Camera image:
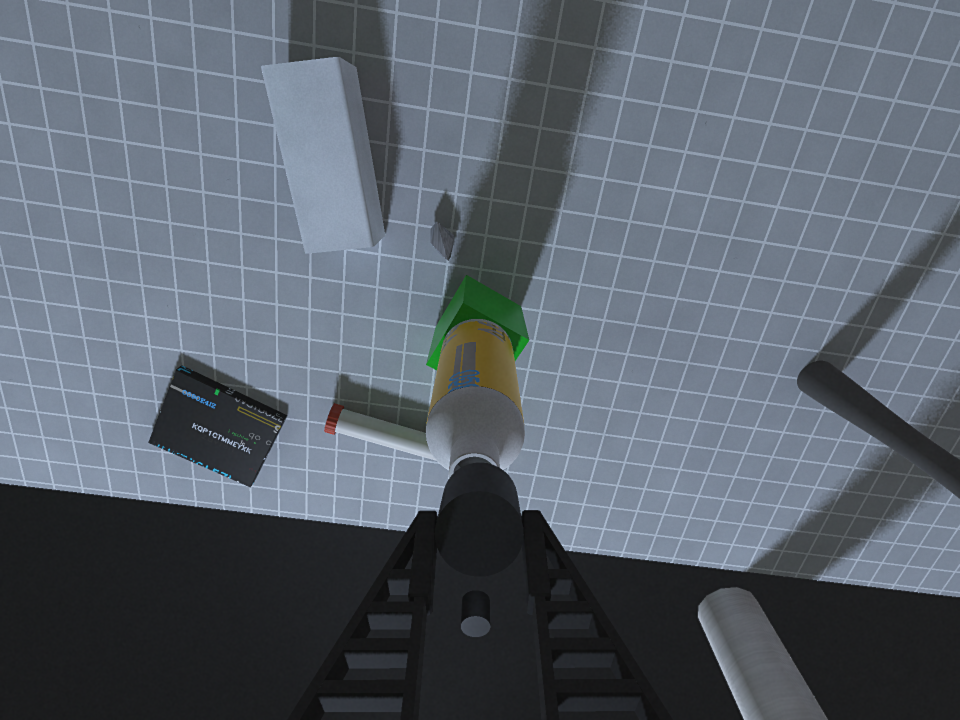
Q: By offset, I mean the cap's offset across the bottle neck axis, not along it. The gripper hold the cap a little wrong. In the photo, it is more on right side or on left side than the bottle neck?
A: Right side

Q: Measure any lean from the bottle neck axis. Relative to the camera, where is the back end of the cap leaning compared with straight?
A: Toward the camera

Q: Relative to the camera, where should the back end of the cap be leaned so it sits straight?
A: Away from the camera

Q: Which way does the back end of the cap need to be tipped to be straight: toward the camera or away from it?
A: The back end needs to be tipped away from the camera.
